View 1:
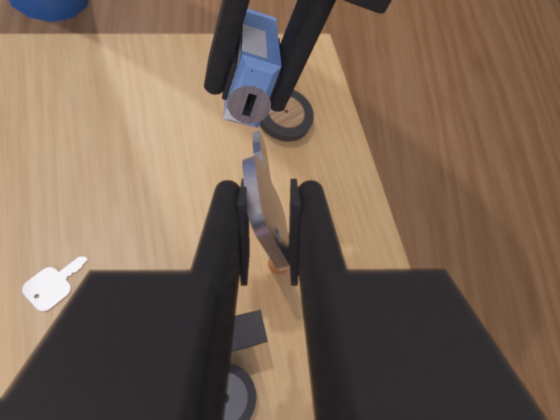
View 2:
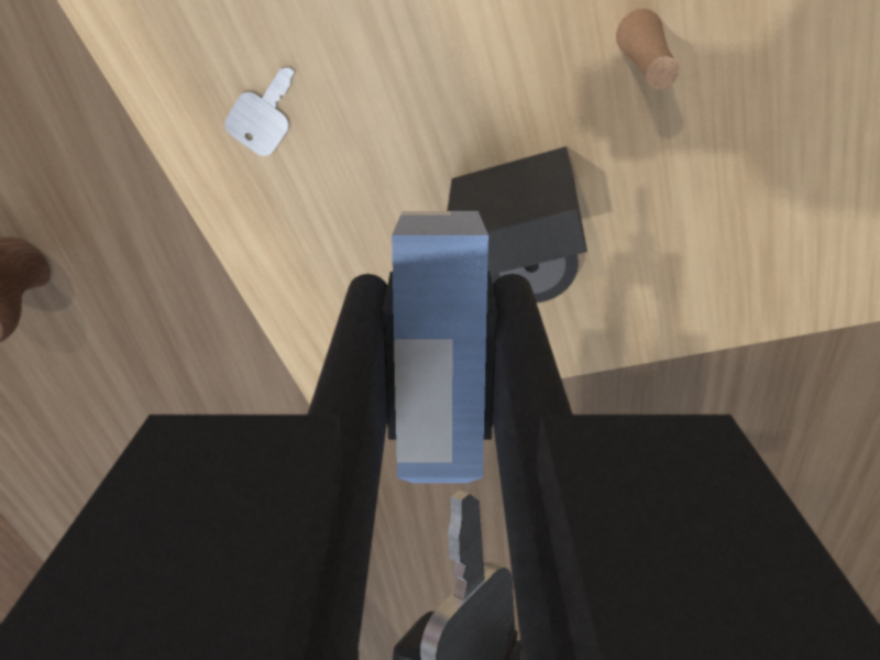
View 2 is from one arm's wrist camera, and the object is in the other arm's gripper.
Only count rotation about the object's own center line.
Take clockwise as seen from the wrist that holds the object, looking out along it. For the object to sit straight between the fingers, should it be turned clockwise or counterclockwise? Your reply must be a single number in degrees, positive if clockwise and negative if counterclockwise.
+20

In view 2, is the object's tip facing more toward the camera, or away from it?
Toward

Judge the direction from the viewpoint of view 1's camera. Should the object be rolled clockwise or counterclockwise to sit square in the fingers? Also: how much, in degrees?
20° clockwise

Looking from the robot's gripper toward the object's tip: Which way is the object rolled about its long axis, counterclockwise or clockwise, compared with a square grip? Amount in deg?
20° counterclockwise
